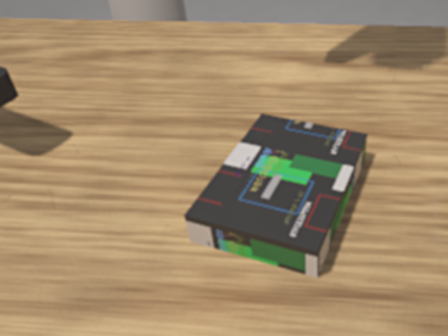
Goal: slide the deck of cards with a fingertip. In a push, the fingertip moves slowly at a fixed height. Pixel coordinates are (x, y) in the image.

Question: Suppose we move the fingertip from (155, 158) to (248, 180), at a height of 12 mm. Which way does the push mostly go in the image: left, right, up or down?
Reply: right

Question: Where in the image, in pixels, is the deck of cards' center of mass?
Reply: (285, 183)

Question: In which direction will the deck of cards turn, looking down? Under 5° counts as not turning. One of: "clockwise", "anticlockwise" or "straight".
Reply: anticlockwise
